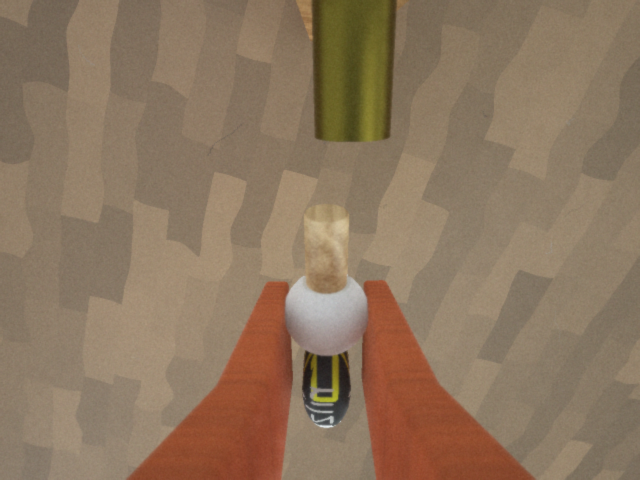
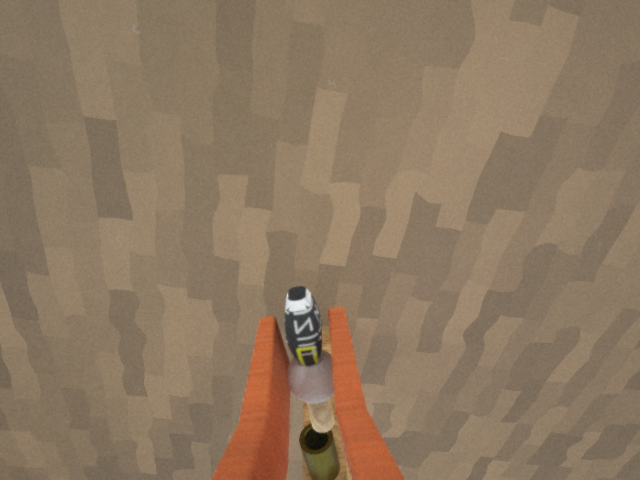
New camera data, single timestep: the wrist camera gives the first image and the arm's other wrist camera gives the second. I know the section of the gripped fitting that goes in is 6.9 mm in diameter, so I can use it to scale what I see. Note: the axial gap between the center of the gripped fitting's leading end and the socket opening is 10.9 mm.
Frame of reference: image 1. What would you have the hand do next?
Swing the gripped fitting's back end 6.9 deg towards the camera, pivoting on its tip. Shift the gripped fitting 0.004 m right and 0.003 m away from the camera. Then push it straight in.
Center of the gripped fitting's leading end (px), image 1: (326, 212)
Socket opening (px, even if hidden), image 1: (352, 136)
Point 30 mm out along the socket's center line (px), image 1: (349, 311)
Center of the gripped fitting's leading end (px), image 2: (323, 423)
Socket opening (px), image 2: (316, 437)
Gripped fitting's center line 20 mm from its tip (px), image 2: (313, 372)
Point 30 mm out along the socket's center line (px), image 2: (298, 375)
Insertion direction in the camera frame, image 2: [0.15, 0.84, 0.52]
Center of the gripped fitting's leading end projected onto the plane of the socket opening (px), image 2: (328, 444)
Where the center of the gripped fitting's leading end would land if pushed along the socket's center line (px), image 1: (325, 139)
